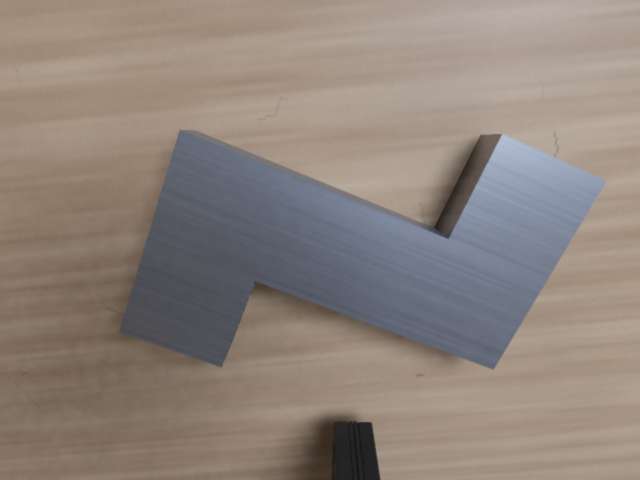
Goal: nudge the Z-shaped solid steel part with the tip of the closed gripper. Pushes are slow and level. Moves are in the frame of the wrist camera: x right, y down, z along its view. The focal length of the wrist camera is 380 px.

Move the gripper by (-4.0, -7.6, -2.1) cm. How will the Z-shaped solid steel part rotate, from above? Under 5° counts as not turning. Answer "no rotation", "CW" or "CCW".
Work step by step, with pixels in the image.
The push goes from (350, 449) to (180, 160).
In the image, it goes mostly up.
The center of mass is at (348, 253).
The push's line passes left of the center of mass.
Pushing up, left of the center of mass, turns it clockwise.
Answer: CW
